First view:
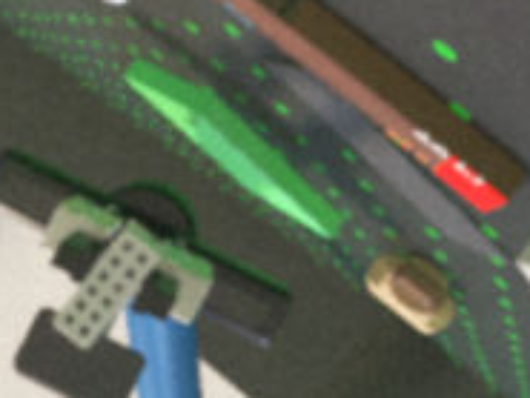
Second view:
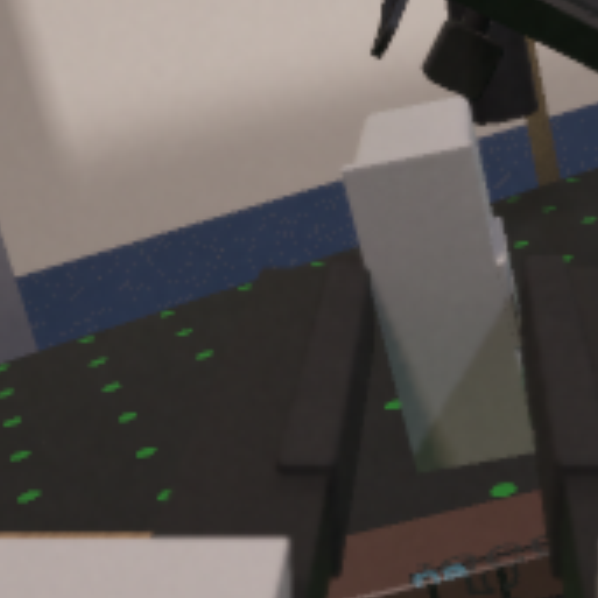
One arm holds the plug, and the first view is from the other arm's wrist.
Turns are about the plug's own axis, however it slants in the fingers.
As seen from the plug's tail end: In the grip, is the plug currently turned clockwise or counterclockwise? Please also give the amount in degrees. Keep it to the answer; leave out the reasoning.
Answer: Counterclockwise, 11.8°

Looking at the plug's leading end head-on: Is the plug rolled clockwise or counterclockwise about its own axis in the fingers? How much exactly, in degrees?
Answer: Clockwise, 11.8°

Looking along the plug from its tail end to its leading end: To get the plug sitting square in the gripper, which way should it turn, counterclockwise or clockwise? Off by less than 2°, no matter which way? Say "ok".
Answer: Clockwise

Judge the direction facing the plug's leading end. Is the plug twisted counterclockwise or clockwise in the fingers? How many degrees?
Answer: Clockwise, 11.8°
